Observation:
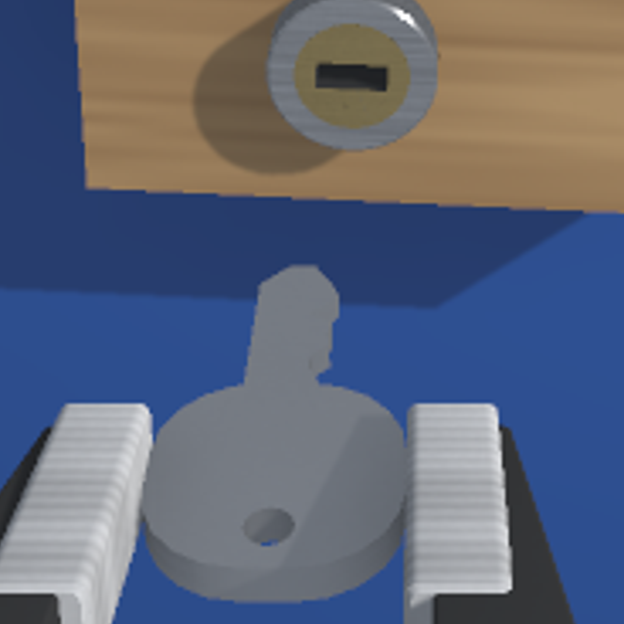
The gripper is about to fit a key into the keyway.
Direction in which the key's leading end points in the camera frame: [0.01, -0.51, 0.86]
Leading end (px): (303, 276)
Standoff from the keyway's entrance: 35.9 mm

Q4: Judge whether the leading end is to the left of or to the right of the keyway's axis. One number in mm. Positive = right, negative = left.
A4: -2.5

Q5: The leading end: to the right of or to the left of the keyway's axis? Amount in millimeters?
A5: Left, 2.5 mm
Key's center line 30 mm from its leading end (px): (276, 494)
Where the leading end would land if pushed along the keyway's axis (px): (327, 108)

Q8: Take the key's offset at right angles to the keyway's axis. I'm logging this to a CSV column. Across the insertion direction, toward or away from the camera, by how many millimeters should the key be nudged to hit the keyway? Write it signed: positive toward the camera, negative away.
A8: 4.6

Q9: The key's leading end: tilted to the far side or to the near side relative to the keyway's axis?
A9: Near side
